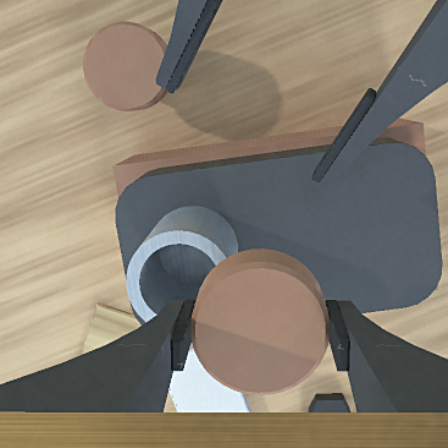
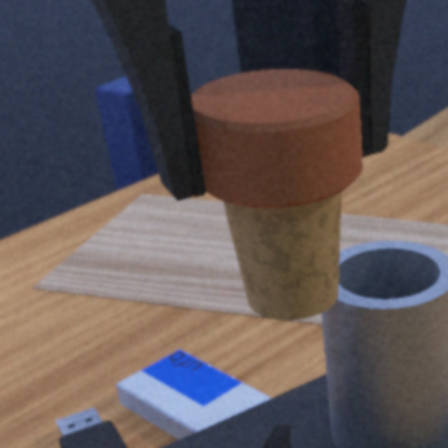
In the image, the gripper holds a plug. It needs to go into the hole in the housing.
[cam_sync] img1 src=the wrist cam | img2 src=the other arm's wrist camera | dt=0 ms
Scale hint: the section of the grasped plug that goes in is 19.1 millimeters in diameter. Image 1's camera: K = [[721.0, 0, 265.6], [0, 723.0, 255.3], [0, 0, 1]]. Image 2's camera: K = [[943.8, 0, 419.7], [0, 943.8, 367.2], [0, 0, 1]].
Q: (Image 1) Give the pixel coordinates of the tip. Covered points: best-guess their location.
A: (260, 282)
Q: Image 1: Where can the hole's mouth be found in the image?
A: (179, 283)
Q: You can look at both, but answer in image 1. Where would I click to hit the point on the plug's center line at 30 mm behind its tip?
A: (260, 321)
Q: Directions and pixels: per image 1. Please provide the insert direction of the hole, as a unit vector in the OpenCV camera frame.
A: [-0.01, -0.22, 0.97]
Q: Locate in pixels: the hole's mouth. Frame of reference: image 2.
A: (387, 272)
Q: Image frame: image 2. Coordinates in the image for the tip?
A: (293, 296)
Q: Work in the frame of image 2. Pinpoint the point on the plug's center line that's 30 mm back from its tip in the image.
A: (275, 131)
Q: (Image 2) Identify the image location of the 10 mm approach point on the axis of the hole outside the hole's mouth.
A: (385, 223)
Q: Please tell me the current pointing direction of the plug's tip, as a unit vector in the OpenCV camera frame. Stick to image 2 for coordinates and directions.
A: [0.01, 0.82, 0.57]
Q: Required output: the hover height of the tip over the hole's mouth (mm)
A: 1.3 mm
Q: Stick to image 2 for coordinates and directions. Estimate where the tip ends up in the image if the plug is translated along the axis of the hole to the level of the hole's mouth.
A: (294, 303)
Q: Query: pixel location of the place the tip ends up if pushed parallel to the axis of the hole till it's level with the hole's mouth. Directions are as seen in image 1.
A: (260, 280)
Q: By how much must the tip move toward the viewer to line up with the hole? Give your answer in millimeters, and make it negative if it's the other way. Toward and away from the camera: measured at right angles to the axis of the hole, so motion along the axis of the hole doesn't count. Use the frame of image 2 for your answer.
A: -8.9
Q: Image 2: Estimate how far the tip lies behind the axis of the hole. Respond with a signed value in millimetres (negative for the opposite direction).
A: -8.9
